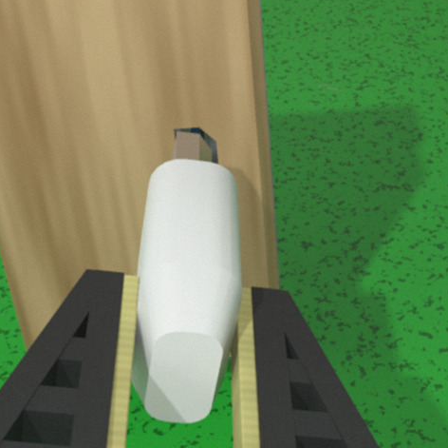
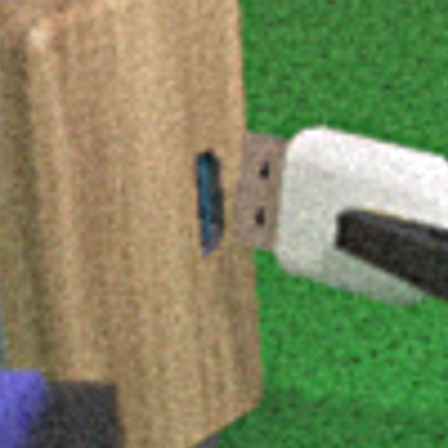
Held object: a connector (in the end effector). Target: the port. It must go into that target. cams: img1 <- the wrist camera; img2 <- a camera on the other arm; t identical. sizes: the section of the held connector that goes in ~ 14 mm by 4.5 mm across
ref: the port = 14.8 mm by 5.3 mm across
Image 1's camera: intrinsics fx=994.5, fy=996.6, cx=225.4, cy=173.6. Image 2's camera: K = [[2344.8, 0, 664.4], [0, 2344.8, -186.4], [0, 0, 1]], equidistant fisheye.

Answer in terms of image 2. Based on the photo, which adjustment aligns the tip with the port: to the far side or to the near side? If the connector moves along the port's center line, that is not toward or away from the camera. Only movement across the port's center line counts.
far side
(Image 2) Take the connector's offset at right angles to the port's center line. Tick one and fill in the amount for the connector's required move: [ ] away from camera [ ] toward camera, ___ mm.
Away from camera, 3 mm
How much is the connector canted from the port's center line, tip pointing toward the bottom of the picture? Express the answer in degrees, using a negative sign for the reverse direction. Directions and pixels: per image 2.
0
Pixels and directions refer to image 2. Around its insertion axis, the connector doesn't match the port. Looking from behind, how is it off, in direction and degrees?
Clockwise by 14°
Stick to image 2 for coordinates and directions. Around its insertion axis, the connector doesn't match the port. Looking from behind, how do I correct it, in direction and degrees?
Counter-clockwise by 14°
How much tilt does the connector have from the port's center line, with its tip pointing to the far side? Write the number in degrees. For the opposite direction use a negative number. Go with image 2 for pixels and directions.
0
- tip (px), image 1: (187, 180)
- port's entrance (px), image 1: (199, 174)
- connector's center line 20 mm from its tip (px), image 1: (185, 286)
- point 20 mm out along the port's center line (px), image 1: (198, 272)
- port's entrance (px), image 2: (210, 201)
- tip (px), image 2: (248, 184)
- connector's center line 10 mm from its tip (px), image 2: (309, 201)
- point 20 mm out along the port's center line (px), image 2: (330, 235)
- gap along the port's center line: 8 mm
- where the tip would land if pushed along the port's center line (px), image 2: (203, 171)
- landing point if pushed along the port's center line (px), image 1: (188, 146)
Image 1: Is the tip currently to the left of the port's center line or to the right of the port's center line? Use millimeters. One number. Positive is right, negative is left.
-2
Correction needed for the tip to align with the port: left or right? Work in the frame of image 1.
right
